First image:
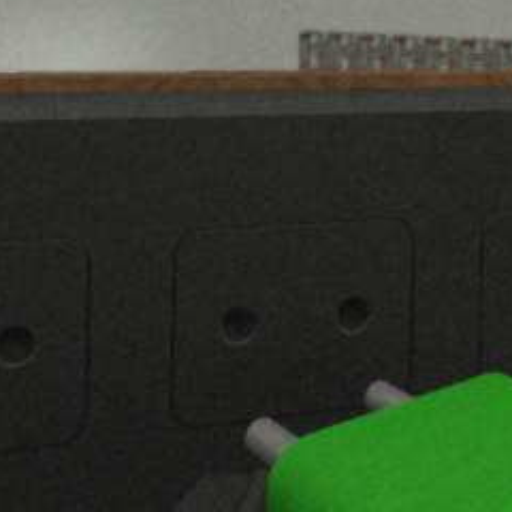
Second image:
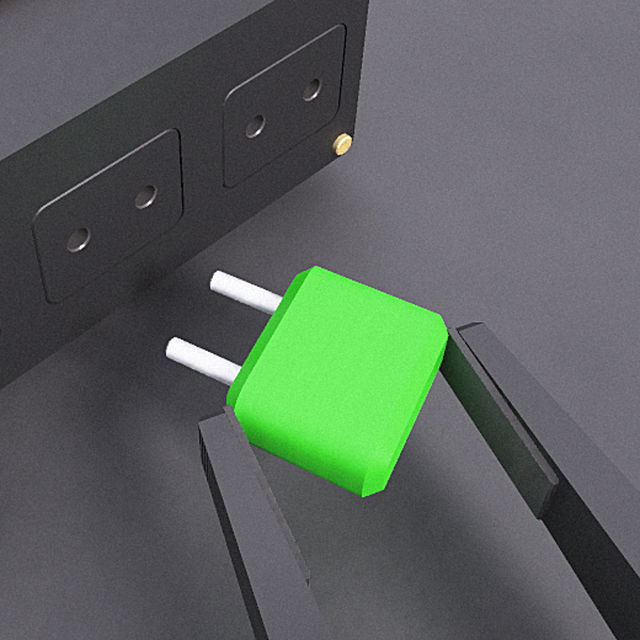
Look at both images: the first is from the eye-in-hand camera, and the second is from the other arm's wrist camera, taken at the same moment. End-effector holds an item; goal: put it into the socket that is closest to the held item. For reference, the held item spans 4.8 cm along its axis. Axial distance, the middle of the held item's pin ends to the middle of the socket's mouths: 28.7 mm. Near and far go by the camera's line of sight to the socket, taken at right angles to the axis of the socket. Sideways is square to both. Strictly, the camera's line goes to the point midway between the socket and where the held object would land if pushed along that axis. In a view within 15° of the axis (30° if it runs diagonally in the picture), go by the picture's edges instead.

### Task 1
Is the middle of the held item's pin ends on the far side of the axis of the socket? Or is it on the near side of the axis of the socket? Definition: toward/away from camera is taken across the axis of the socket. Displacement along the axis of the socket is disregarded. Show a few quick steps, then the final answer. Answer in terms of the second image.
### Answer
The second image: tip at [191, 311], socket at [113, 217]
The first image: tip at [319, 413], socket at [297, 320]
Let g be the gap along the axis, d the offset away from the second image's camera, and s the offset downward in the second image
s ≈ 3.6 mm
In the second image it looks 25.1 mm out along the axis: 0.83 g + 0.56 d - 0.01 s = 25.1
In the first image it looks 12.3 mm out along the axis: 0.36 g + 0.93 d - 0.07 s = 12.3
Solving: g = 28.7 mm, d = 2.4 mm
Final answer: far side

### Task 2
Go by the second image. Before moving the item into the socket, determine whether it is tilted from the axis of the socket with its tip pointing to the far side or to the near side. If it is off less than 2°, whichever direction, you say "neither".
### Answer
near side

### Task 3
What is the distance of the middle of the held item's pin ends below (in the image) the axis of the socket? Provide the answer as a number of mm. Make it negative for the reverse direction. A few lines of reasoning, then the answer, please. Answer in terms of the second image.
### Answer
Tip at [191, 311], socket at [113, 217]
Gap along the axis ≈ 28.7 mm
Pushed straight in, it lands at [107, 233]
Its miss has a component of 16.1 px toward the bottom of the picture
Scale that way ≈ 4.51 px/mm
Offset = 16.1 / 4.51 = 3.6 mm
Final answer: 3.6
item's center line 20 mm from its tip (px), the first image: [406, 468]
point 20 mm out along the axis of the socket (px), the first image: [322, 362]
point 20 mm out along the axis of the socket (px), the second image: [171, 270]
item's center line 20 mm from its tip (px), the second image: [279, 350]
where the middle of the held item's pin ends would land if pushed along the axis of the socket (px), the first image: [284, 343]

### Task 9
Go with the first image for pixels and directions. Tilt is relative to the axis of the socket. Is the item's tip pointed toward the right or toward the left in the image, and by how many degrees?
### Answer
Toward the left, 18°

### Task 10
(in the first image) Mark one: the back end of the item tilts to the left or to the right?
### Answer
right
